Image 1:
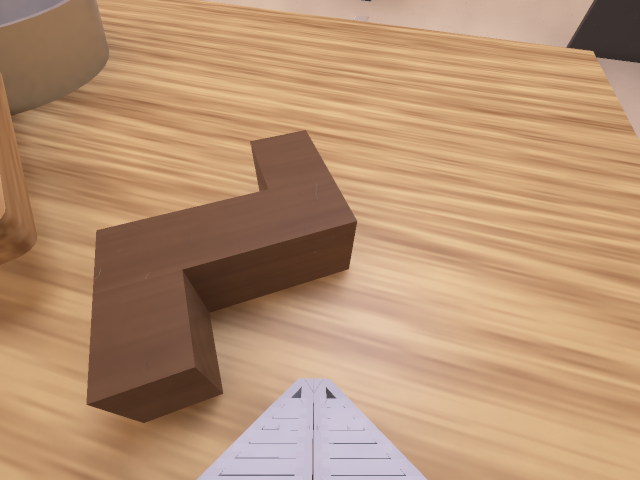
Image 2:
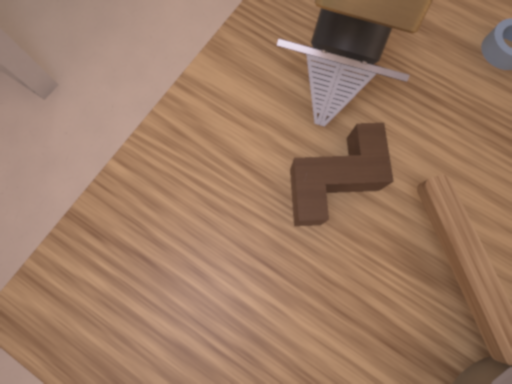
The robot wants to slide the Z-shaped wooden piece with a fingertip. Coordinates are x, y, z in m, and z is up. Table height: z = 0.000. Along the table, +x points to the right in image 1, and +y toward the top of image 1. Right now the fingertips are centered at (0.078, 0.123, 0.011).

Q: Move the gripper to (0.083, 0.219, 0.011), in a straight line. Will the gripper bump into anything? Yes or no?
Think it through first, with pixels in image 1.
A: Path of the gripper's tip: (313, 385) to (326, 171)
Height above the table: 0.011 m to 0.011 m
After 0.040 m, a finger hits the Z-shaped wooden piece at (308, 264).
Answer: Yes
